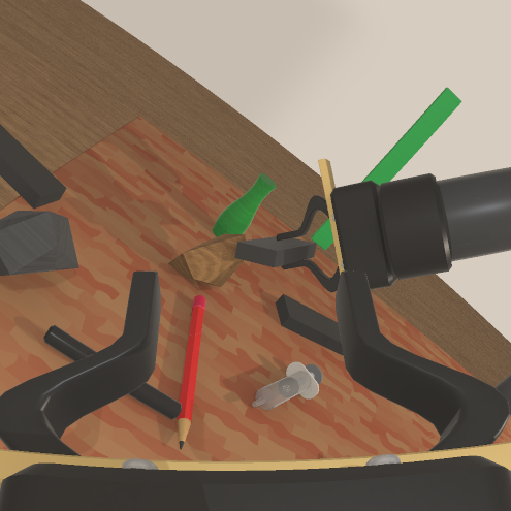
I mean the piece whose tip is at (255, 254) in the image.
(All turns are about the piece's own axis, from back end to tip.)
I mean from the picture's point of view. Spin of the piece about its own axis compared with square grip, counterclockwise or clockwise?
clockwise

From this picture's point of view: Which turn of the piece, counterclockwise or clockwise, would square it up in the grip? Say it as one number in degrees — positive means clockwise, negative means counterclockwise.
-22.3

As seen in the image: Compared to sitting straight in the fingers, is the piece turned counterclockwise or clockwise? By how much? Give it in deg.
22.3° clockwise

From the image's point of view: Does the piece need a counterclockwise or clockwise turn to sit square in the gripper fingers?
counterclockwise
